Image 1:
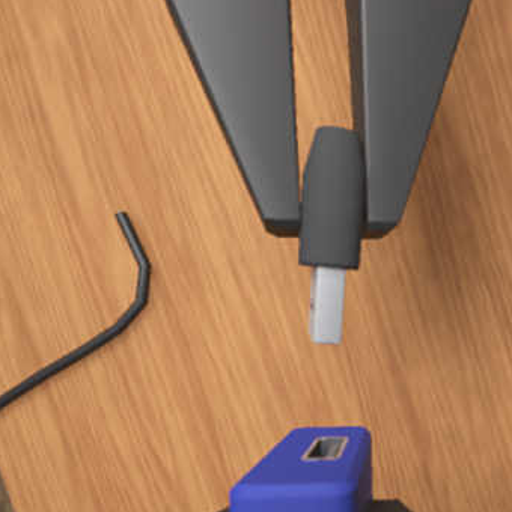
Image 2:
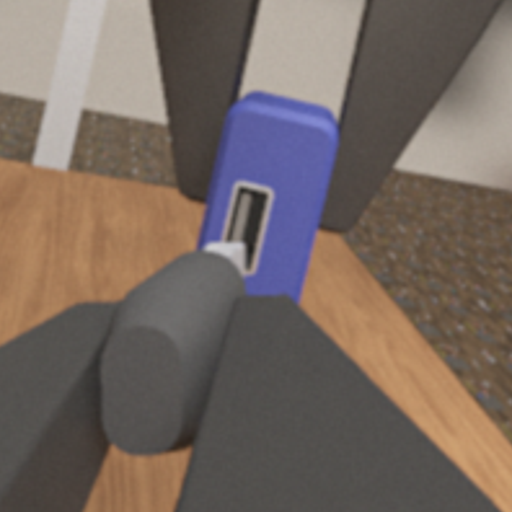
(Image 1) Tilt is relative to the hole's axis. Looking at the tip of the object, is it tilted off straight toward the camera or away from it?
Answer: Away
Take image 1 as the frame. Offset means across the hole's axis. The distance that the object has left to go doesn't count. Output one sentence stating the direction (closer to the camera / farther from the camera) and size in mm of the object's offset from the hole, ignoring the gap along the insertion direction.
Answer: The object is 2.7 mm farther from the camera.
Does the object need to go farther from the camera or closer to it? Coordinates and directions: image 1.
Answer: Closer to the camera, by 2.7 mm.
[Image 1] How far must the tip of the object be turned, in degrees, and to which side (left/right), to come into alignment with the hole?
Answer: 5.1 degrees, right
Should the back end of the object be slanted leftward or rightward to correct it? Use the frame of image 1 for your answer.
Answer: It should be slanted leftward.
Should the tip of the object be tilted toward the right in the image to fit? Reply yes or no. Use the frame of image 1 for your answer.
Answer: yes
